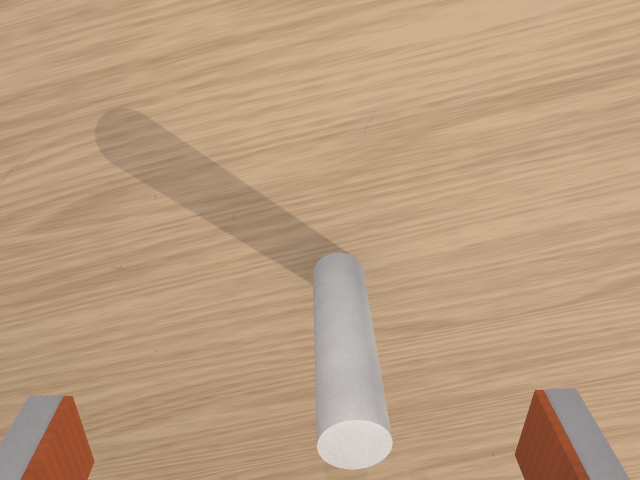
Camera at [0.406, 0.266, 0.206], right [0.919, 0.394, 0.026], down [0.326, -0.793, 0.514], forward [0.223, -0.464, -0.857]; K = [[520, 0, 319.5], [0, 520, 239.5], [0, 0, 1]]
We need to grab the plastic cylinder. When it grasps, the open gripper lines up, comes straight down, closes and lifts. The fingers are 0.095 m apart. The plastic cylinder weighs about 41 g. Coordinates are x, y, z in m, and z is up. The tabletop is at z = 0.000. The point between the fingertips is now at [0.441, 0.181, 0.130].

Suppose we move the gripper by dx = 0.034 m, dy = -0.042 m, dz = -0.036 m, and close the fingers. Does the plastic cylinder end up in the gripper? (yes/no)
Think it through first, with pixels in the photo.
Open fingertips: [206, 444] and [495, 439]
Their height above the table: 0.094 m
Way in: clear.
The fingers overlap it by 0.003 m from their tips.
Width at the pads: 0.023 m
Once gripped, the pads press on it head-on.
Weight: about 41 g
Center of mass: [344, 342], 0.002 m horizontally from the middle of where it's gripped
The pads can hold that.
Answer: yes
